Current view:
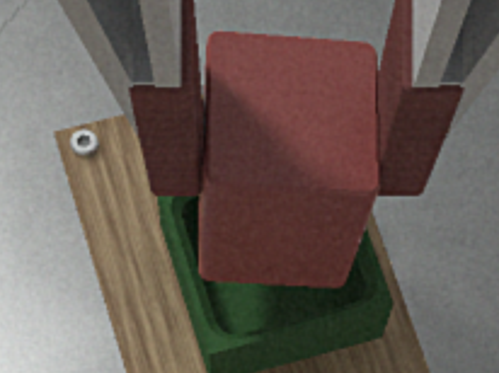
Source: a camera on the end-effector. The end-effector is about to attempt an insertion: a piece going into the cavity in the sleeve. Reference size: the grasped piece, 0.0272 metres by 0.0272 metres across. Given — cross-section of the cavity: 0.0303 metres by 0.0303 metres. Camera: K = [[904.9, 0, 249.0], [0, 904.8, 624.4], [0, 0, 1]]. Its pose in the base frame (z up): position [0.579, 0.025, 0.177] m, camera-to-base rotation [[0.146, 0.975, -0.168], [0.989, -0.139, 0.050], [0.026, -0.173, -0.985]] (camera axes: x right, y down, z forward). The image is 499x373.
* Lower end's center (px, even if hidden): (272, 218)
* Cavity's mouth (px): (273, 243)
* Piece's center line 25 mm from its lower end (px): (291, 122)
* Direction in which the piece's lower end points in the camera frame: [-0.09, 0.16, 0.98]
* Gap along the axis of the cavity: 7.9 mm
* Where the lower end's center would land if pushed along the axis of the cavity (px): (270, 243)
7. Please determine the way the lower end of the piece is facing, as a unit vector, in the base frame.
[-0.02, -0.07, -1.00]
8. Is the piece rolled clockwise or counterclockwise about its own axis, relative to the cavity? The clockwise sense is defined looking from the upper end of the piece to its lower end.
Clockwise
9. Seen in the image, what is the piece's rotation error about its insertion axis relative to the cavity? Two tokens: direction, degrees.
clockwise 17
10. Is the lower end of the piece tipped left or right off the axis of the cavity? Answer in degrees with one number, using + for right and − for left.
-4
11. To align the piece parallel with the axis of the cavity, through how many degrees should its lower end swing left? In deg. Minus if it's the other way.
-4
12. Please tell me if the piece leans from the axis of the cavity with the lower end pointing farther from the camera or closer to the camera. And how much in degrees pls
0 degrees
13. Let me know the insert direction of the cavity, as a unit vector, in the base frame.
[0.00, 0.00, -1.00]
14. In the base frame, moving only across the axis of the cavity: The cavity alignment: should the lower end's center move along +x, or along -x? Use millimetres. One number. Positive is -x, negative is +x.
-0.2
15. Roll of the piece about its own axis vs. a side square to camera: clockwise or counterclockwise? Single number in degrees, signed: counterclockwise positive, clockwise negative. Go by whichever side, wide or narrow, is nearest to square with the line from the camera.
10
